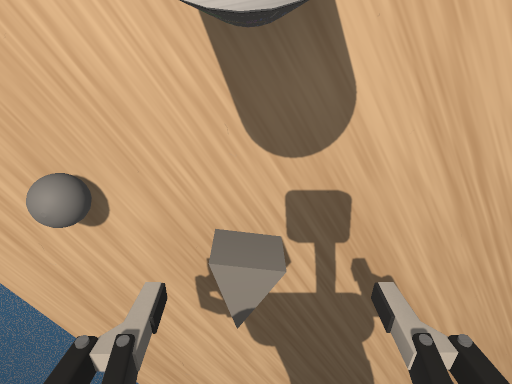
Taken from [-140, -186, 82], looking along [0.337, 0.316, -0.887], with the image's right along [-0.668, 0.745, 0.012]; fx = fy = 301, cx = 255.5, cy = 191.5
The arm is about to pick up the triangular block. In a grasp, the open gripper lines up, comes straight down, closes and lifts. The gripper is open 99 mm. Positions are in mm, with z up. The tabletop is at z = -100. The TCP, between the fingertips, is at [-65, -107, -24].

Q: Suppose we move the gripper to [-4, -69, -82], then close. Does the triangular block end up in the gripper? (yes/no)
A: yes
